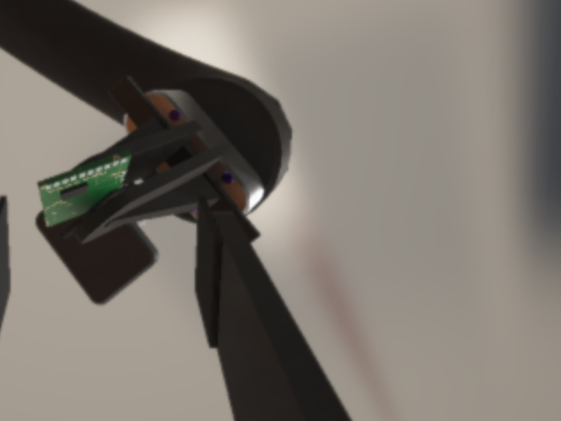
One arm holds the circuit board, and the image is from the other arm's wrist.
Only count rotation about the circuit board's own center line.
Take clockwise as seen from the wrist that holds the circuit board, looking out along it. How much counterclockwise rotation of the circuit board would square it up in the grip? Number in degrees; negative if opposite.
-17
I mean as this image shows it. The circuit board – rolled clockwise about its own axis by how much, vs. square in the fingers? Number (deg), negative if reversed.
17
